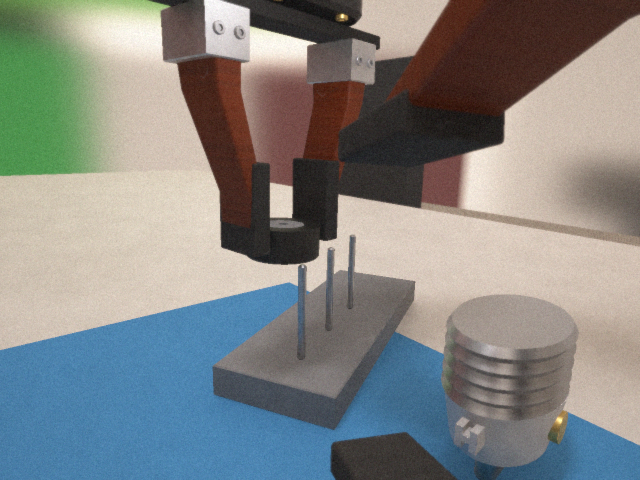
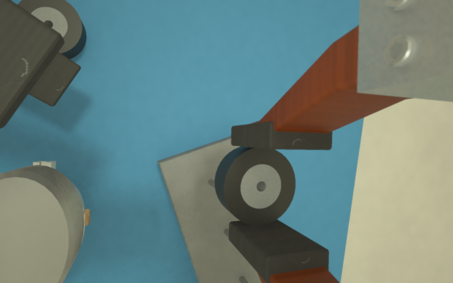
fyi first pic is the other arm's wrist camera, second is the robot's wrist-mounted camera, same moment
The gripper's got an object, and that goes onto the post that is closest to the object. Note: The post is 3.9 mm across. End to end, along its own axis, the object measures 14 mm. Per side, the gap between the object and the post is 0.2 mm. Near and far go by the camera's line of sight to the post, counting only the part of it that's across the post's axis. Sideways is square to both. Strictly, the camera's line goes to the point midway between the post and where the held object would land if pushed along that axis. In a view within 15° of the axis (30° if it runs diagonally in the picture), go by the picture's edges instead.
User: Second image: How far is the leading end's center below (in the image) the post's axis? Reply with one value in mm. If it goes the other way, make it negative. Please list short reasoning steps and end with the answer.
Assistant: Leading end at (247, 180), post at (236, 197)
Gap along the axis ≈ 5.5 mm
Pushed straight on, it lands at (243, 178)
Its miss has a component of 20.5 px toward the top of the picture
Scale that way ≈ 2.13 px/mm
Offset = 20.5 / 2.13 = 9.6 mm
=> -9.6
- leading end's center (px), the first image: (282, 255)
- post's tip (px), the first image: (302, 264)
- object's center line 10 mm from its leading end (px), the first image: (283, 232)
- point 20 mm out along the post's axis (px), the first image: (303, 221)
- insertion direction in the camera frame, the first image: [-0.03, 0.98, 0.22]
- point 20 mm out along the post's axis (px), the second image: (253, 208)
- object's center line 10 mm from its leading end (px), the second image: (257, 184)
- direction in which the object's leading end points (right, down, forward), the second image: [-0.31, -0.04, 0.95]
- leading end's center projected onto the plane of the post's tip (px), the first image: (282, 267)

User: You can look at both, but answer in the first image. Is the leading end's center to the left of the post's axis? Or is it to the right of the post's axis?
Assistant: left

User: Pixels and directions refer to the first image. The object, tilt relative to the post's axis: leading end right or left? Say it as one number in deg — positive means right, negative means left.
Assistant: -1
